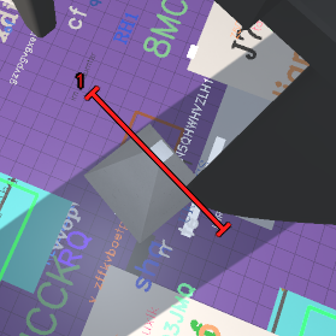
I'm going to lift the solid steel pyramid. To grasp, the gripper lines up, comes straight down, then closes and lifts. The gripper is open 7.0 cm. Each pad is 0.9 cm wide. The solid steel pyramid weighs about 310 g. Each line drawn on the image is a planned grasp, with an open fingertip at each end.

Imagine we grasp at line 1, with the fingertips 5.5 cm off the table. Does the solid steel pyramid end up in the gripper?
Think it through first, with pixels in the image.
Open fingertips: (91, 93) and (223, 229)
Way in: clear.
Between the pads: nothing. They close 0.3 cm short of it.
Answer: No.
